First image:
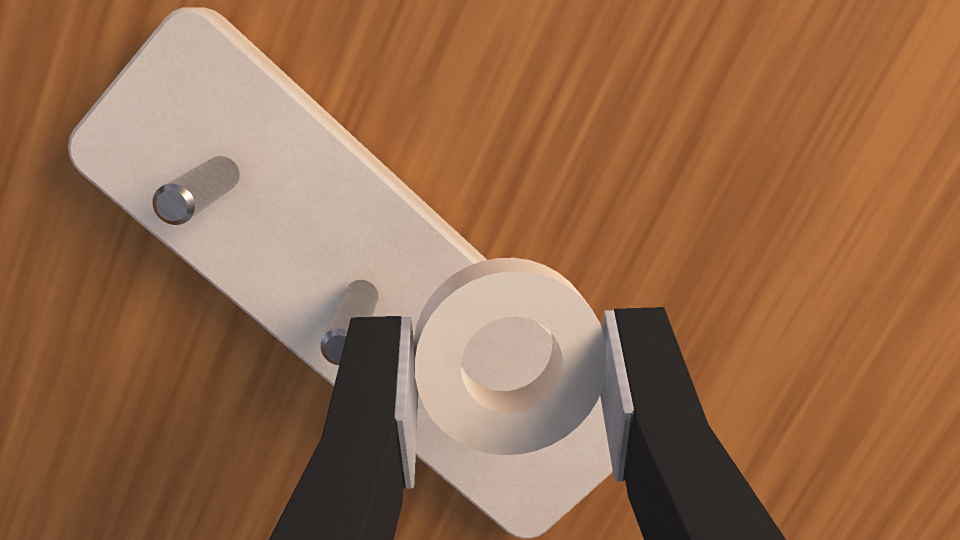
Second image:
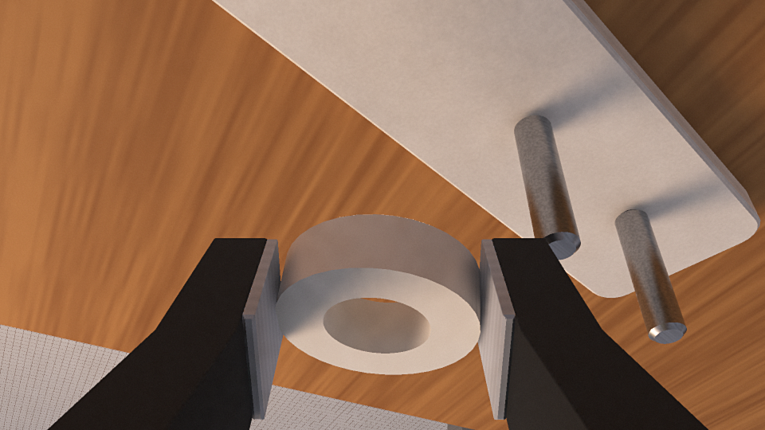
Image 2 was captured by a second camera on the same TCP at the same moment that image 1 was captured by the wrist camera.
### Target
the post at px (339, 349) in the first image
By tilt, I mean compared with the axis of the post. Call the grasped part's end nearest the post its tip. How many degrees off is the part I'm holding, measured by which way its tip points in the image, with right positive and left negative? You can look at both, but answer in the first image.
-5°
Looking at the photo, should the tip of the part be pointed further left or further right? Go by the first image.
It should be pointed further right.
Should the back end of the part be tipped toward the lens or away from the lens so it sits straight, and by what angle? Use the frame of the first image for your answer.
Away from the lens, 3°
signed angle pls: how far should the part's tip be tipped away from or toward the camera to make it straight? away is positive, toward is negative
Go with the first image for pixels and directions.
-3°
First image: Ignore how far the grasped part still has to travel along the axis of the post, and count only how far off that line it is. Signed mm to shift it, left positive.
30.9 mm
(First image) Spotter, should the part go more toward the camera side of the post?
No
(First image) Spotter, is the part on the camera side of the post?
Yes
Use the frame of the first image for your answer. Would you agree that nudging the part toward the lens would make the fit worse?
Yes
